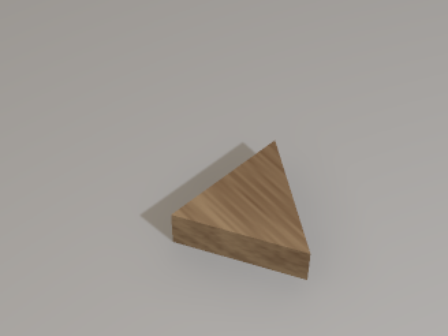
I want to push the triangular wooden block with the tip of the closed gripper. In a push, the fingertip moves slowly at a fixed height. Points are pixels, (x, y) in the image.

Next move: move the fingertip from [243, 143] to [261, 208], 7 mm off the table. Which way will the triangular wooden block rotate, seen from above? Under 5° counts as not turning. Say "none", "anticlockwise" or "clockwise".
clockwise
